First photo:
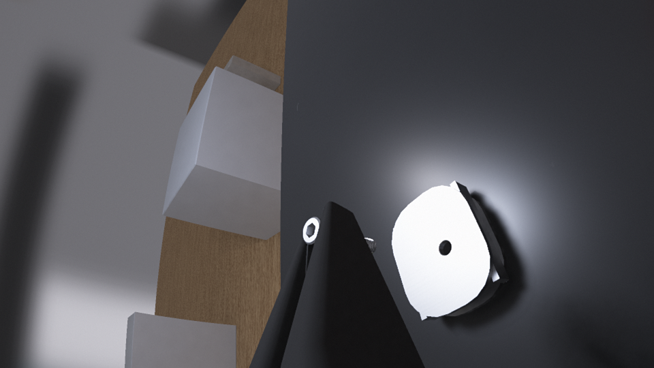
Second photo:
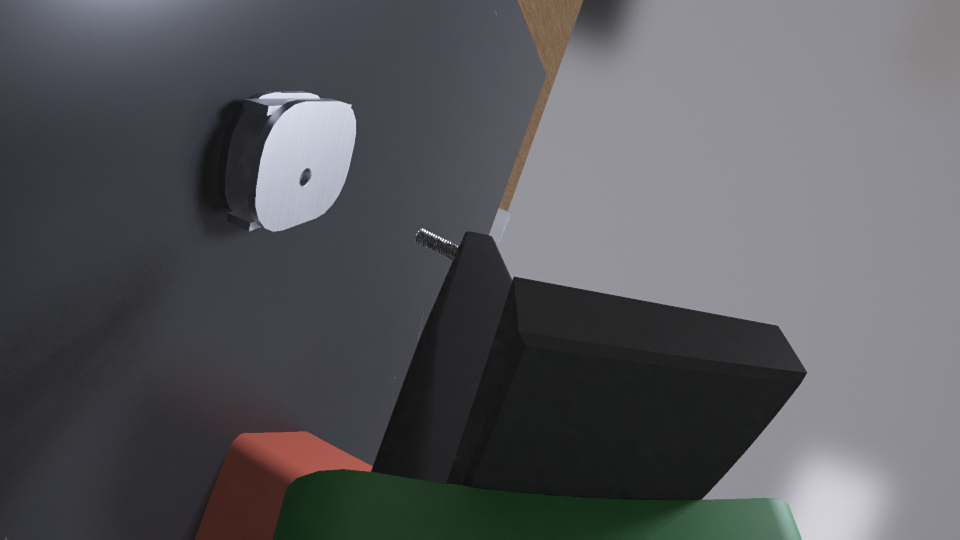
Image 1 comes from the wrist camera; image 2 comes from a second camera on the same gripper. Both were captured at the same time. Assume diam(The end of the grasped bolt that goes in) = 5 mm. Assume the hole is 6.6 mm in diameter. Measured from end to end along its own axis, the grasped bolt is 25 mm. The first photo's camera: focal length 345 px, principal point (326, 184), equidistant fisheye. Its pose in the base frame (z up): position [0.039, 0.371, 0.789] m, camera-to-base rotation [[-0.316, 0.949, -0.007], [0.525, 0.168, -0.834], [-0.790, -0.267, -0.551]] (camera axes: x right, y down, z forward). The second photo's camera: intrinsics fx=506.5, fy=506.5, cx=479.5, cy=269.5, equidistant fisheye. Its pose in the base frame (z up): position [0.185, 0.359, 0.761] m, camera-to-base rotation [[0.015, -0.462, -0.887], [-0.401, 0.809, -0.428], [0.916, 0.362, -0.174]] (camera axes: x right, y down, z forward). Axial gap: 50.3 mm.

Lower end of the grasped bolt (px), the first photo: (371, 247)
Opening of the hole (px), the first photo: (445, 247)
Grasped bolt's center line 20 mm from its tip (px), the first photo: (324, 234)
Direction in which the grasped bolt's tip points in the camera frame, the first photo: [0.74, 0.30, 0.60]
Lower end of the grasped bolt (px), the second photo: (418, 235)
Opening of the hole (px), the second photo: (305, 177)
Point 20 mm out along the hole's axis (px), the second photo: (351, 194)
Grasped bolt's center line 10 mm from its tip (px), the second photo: (447, 249)
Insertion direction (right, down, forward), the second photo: [-0.92, -0.36, 0.17]
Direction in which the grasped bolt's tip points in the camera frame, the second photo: [-0.89, -0.43, 0.15]
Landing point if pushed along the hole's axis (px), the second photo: (289, 185)
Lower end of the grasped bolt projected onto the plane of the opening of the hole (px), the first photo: (454, 263)

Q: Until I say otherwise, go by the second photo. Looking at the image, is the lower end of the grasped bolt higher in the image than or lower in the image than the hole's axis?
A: Lower

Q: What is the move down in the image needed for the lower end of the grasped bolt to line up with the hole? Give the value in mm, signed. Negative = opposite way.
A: -4.5

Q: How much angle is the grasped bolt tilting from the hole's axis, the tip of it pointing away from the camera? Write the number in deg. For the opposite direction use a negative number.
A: -0.9

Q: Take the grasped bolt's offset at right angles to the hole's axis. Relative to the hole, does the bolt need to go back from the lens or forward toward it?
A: Back from the lens, 7.8 mm.

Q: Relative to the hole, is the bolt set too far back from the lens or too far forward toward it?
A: Too far forward toward the lens, 7.8 mm.

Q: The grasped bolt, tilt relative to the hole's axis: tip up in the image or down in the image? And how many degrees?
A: Up, 4.3 deg

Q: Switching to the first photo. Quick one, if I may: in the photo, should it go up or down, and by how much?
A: Up, 5.8 mm

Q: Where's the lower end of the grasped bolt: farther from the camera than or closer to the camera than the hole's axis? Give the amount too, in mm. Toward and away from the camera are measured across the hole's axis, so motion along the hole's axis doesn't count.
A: Closer, 6.9 mm

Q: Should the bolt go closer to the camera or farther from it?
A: Farther
